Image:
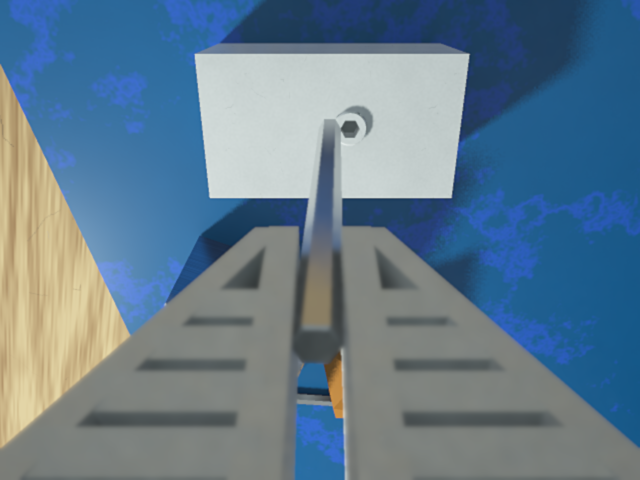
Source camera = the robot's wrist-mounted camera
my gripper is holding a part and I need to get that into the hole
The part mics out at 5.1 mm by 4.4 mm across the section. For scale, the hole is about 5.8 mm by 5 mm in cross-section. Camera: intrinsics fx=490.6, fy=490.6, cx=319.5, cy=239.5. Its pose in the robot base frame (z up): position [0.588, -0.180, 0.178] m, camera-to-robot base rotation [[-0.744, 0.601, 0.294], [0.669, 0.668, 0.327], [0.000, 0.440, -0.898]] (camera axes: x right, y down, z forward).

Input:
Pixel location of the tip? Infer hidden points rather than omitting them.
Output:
(329, 128)

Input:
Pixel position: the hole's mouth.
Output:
(350, 129)

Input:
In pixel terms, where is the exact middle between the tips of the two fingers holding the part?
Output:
(319, 255)

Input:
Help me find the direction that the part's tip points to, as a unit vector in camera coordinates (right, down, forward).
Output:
[0.03, -0.46, 0.89]

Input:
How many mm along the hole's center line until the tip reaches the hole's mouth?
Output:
Can't tell exactly from nearly end-on: roughly 22 to 38 mm. A side view would help.

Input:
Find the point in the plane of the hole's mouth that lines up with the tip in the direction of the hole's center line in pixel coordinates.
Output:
(328, 105)

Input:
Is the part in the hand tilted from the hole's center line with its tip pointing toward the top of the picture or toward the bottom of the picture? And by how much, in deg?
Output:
1.3° up

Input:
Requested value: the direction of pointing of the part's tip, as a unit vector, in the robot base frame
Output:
[-0.04, 0.01, -1.00]

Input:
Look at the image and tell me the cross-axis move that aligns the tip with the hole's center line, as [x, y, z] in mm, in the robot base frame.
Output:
[-0.3, 9.1, 0.0]

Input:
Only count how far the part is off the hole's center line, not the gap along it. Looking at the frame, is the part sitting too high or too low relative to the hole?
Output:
Too high

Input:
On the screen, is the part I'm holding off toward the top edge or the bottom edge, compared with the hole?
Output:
top

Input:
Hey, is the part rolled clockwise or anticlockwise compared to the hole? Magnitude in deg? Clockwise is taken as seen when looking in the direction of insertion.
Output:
0.0°

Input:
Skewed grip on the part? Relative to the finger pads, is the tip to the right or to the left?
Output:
right
